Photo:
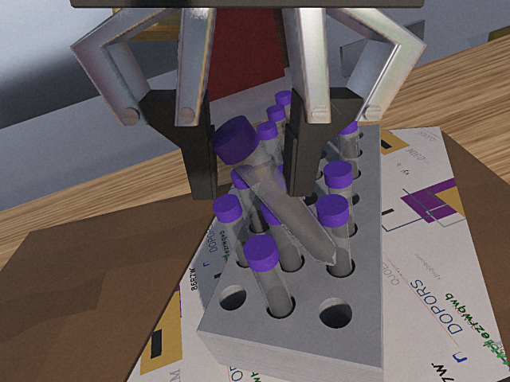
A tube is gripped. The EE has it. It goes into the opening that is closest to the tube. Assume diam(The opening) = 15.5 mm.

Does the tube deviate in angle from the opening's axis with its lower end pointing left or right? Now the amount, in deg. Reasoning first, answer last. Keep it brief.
Lower end at (332, 262)
50 mm back along its center line: (276, 192)
If it were straight, that would be at (318, 174)
The difference has a component of 44.4 px left
At about 2.83 px/mm, that's 44.4 / 2.83 = 15.7 mm
Its rear end leans asin(15.7 / 50) = 18° that way, so its lower end points right
Answer: right, 18°
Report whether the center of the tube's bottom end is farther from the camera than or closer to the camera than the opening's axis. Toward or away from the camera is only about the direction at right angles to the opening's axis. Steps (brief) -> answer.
Lower end at (332, 262), opening at (335, 312)
Gap along the axis ≈ 24.1 mm
Pushed straight in, it lands at (337, 293)
Its miss has a component of 19.1 px farther from the camera
Scale that way ≈ 1.92 px/mm
Offset = 19.1 / 1.92 = 9.9 mm
Answer: farther
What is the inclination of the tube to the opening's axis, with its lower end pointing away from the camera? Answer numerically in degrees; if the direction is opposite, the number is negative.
4
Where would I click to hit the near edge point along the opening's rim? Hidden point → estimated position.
(337, 328)
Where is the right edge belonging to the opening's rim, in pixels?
(351, 311)
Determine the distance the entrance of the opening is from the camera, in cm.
16.0 cm
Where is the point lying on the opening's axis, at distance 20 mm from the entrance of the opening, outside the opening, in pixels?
(330, 288)
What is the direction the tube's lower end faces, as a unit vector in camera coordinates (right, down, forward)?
[0.55, 0.64, 0.54]
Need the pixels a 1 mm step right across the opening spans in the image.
2.2
